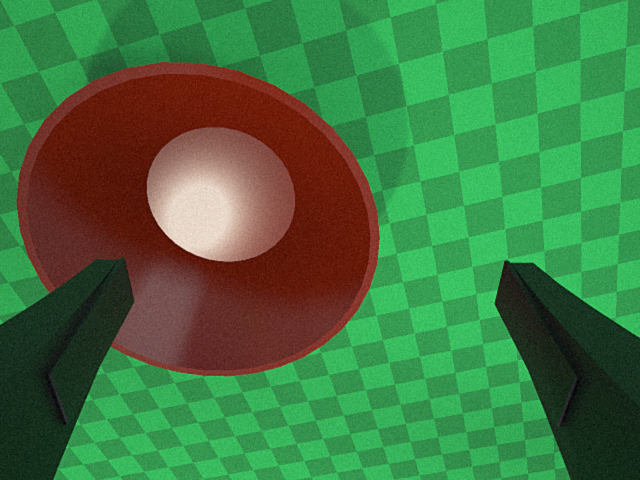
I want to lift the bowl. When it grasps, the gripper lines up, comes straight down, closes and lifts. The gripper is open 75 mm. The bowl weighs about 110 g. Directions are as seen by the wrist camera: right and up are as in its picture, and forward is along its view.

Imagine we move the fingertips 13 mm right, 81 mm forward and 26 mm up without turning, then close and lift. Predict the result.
It swings in the fingers, since they grip too far from its center of mass.

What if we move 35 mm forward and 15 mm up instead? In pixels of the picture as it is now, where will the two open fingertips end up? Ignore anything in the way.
[179, 216] and [452, 218]

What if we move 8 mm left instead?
[91, 279] and [459, 282]

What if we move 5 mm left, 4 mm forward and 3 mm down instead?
[115, 290] and [468, 293]

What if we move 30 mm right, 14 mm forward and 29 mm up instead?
[281, 147] and [605, 150]
